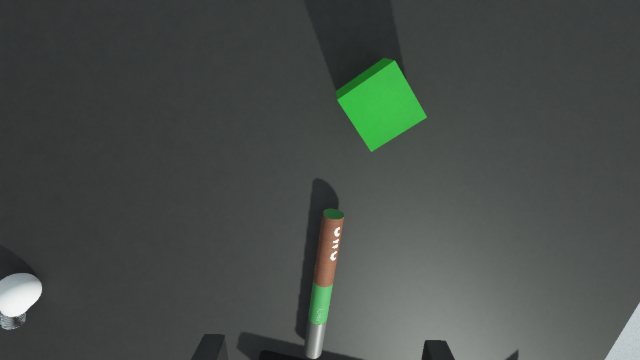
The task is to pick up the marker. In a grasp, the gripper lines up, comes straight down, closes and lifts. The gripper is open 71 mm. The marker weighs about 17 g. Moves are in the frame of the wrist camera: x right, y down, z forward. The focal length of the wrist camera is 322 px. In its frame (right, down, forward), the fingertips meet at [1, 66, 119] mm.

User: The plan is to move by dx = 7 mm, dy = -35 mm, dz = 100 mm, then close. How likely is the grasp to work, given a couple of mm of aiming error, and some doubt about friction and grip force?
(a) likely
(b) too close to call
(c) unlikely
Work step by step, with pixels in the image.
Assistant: Open fingertips: [280, 224] and [384, 227]
Their height above the table: 25 mm
Way in: clear.
Between the pads: nothing. They close 9 mm short of it.
Answer: c

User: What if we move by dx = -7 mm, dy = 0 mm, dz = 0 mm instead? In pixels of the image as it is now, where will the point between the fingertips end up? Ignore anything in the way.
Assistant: [304, 359]

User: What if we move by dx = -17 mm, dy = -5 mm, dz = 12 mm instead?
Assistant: [280, 330]
